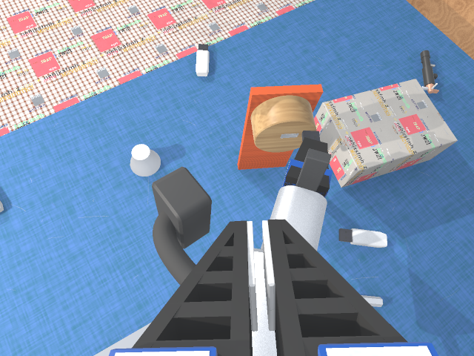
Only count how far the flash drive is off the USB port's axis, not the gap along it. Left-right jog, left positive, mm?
15.3 mm

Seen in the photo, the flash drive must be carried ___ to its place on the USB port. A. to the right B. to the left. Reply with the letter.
B

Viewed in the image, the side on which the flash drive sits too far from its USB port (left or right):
Right
